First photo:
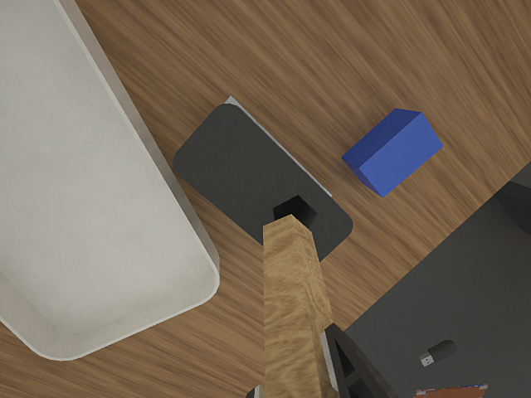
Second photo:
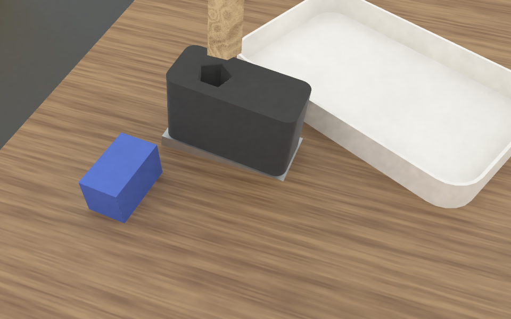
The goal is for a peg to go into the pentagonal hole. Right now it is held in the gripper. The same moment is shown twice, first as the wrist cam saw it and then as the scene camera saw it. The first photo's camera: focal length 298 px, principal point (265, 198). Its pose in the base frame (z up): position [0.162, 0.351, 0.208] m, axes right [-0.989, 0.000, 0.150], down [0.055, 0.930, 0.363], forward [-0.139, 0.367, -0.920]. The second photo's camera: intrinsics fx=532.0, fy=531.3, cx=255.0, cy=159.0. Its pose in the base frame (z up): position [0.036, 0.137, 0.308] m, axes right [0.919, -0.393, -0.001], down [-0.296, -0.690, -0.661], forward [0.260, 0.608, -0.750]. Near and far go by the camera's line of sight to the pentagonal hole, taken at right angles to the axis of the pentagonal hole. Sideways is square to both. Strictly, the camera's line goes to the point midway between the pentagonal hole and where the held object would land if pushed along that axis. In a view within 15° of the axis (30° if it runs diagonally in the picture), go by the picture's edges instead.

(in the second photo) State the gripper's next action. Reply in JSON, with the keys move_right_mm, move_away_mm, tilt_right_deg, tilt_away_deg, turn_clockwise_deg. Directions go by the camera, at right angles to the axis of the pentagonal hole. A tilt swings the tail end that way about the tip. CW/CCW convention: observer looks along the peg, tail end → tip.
{"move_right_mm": -5.2, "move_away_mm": -5.0, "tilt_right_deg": 2, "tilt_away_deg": -13, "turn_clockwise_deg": -1}

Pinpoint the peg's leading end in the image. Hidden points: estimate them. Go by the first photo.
(285, 235)

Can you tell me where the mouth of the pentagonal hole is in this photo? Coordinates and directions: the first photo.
(294, 217)

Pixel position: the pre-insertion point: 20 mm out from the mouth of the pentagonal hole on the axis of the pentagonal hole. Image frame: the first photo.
(301, 232)

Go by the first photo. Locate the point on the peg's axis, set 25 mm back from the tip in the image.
(290, 271)

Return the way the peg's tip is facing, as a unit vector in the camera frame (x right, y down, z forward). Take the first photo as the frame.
[-0.01, -0.49, 0.87]

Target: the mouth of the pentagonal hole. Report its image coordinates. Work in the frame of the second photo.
(214, 74)

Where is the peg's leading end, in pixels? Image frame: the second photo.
(223, 51)

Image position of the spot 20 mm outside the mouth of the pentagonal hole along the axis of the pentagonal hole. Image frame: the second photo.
(215, 52)

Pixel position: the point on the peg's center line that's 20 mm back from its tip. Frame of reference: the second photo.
(224, 24)

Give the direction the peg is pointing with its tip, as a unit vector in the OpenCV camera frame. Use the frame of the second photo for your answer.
[-0.07, 0.78, 0.62]

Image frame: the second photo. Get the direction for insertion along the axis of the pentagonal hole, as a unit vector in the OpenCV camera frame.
[-0.10, 0.63, 0.77]

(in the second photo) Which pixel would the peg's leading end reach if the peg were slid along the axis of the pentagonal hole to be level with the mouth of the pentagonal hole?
(222, 70)

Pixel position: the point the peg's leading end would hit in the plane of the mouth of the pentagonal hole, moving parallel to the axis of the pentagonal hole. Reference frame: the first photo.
(281, 222)

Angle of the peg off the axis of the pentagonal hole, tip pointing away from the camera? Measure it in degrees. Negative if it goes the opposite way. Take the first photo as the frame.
-10.4
